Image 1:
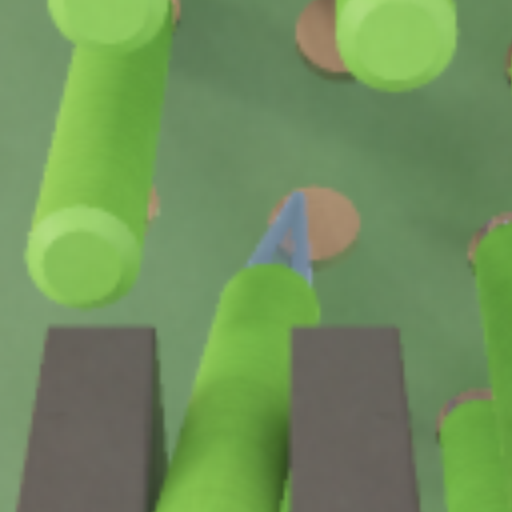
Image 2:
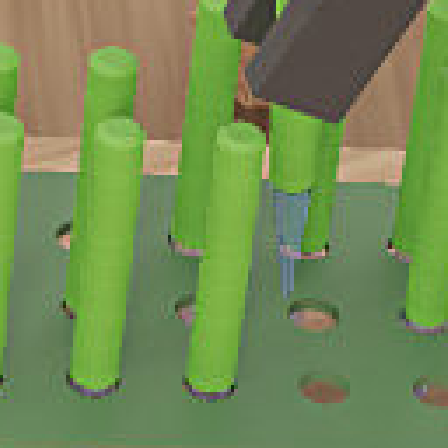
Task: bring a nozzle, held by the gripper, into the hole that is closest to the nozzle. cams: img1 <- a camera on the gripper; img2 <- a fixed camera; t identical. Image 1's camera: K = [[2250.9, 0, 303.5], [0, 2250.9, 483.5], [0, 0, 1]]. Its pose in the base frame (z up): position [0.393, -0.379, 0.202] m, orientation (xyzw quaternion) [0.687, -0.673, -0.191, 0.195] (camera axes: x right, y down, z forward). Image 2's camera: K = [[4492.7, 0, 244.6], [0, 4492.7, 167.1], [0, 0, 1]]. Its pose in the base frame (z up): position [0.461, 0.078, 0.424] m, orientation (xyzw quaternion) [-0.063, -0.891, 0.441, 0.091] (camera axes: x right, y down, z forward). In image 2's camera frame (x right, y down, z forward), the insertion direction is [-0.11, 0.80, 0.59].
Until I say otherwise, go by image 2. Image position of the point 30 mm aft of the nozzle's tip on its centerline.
(295, 129)
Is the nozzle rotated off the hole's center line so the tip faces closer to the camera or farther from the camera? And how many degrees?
farther, 6°
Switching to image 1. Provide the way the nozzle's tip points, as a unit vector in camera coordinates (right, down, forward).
[0.08, -0.44, 0.89]
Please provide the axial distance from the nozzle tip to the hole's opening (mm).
4.6 mm
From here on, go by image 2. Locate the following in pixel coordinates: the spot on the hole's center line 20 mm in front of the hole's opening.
(331, 197)
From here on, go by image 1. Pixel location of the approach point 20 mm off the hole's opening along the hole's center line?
(315, 355)
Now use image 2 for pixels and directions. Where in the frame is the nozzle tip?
(286, 295)
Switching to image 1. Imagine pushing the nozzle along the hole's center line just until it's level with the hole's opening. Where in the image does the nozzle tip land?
(298, 172)
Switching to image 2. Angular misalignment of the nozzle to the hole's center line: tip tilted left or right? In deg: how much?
right, 4°
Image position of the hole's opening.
(313, 313)
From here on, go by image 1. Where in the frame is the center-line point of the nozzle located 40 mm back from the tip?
(239, 429)
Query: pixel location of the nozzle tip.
(298, 198)
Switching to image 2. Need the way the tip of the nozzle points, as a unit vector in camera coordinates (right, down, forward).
[-0.03, 0.74, 0.67]
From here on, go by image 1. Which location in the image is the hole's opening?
(314, 229)
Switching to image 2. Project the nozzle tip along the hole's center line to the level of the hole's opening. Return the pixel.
(282, 321)
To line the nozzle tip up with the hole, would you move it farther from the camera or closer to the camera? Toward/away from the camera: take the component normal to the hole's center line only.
farther
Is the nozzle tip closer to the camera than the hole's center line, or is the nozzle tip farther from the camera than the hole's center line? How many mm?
closer, 2.6 mm
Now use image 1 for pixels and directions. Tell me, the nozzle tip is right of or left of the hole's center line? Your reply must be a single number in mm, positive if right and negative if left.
-1.2
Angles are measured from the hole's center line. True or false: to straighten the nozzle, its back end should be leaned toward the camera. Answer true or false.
false
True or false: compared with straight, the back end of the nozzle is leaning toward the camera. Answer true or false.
true
